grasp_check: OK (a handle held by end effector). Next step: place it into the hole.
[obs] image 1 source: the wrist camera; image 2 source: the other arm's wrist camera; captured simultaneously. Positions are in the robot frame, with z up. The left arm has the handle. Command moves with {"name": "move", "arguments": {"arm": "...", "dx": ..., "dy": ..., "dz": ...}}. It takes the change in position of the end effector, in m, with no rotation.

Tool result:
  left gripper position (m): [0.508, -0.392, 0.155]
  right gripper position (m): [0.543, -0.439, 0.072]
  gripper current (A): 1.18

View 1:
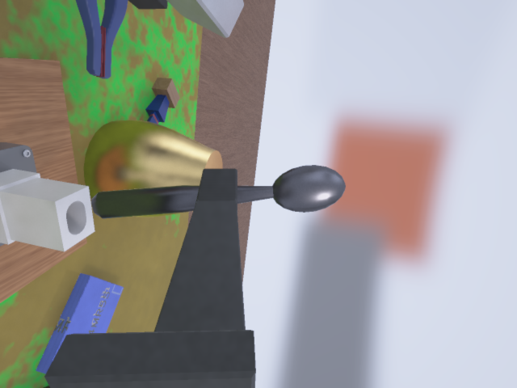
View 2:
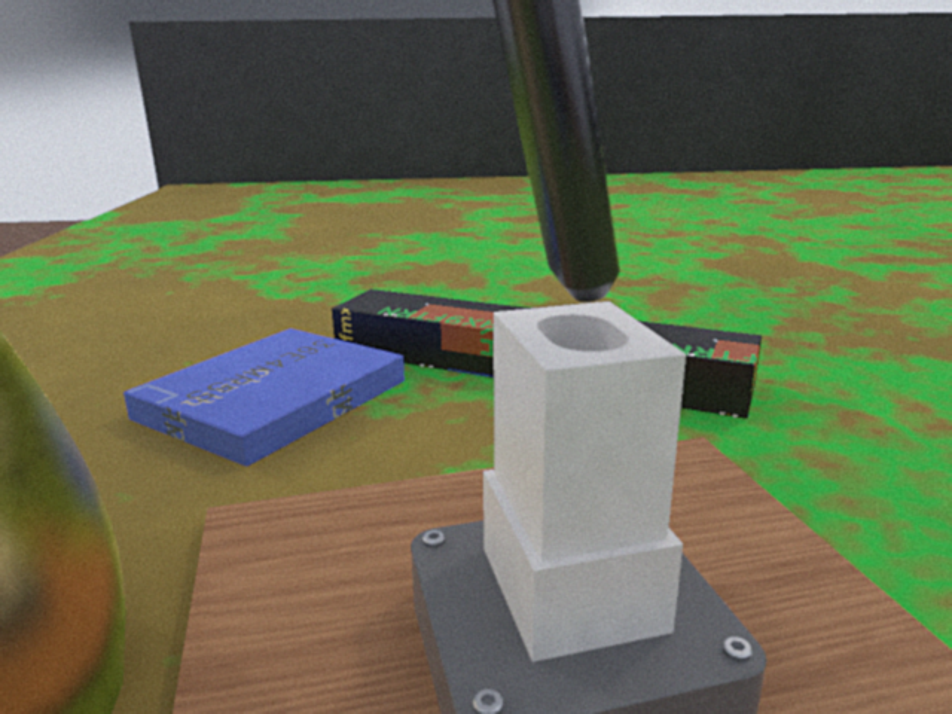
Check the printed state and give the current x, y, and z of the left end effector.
[0.508, -0.392, 0.155]

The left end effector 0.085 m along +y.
{"name": "move", "arguments": {"arm": "left", "dx": 0.000, "dy": 0.085, "dz": 0.000}}

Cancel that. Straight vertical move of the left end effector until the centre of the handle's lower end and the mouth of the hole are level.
{"name": "move", "arguments": {"arm": "left", "dx": 0.000, "dy": 0.000, "dz": -0.011}}
